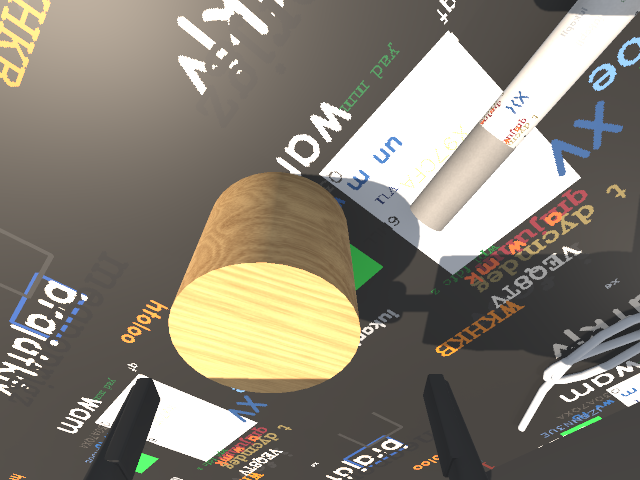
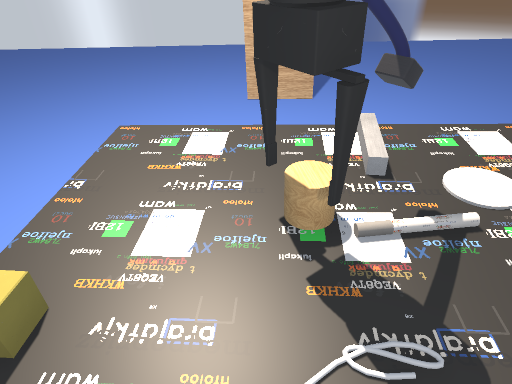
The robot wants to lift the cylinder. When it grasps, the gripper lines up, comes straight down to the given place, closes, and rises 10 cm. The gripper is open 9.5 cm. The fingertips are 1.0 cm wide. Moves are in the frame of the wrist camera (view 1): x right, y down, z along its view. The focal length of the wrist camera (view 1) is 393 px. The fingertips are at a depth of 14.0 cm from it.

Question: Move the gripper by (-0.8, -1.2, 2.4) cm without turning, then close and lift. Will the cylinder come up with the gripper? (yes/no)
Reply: no

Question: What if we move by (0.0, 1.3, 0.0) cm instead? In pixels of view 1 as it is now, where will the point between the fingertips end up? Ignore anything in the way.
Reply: (291, 422)

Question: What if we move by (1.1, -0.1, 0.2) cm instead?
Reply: (321, 381)

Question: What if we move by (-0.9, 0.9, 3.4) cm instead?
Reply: (276, 379)
